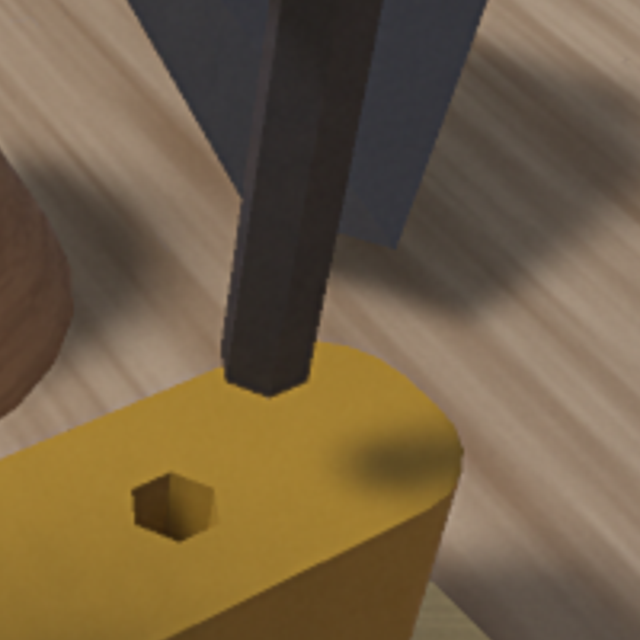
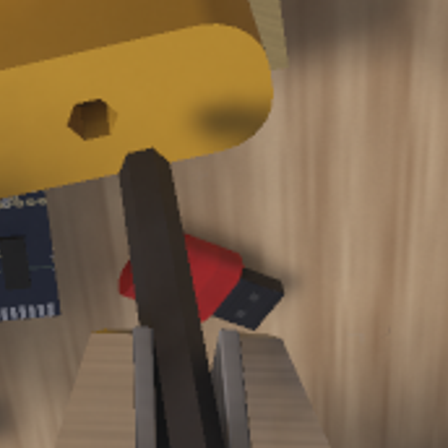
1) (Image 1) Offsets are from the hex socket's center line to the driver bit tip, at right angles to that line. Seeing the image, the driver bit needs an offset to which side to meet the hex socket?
The left
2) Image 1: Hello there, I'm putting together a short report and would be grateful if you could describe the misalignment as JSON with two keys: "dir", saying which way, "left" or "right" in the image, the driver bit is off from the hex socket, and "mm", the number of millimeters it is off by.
{"dir": "right", "mm": 6}
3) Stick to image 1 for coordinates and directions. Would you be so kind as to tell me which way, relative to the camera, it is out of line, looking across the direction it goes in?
Away from the camera
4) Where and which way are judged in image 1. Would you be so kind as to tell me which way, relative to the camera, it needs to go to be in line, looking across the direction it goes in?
Toward the camera
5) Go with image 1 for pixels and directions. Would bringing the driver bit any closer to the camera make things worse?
No
